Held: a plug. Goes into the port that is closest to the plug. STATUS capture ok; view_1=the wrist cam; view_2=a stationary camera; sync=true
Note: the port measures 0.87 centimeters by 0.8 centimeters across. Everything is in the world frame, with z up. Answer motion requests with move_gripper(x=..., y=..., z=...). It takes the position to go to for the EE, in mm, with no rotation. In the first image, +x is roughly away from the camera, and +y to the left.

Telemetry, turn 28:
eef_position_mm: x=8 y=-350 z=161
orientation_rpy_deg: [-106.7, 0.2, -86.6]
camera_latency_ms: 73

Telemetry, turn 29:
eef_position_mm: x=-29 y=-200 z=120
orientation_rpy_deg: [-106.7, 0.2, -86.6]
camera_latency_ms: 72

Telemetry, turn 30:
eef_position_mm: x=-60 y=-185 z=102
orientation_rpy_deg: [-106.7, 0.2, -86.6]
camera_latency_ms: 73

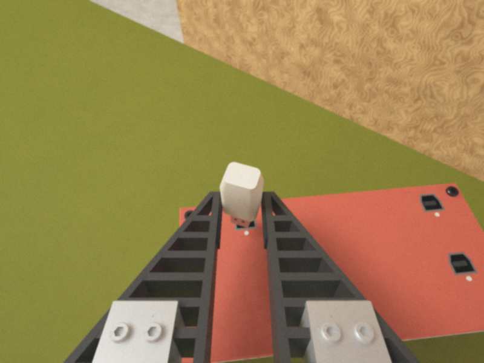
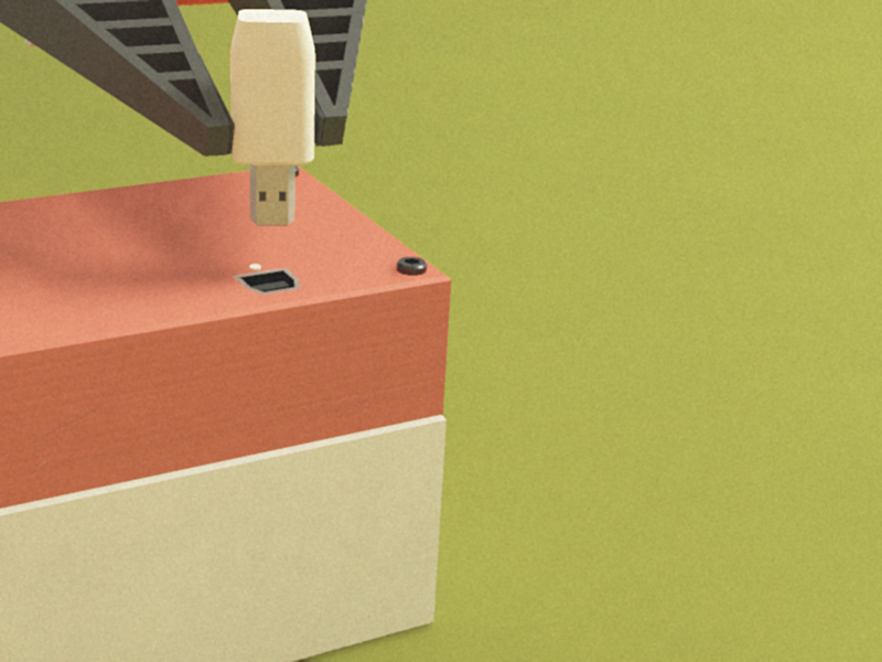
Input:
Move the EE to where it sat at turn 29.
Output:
move_gripper(x=-29, y=-200, z=120)
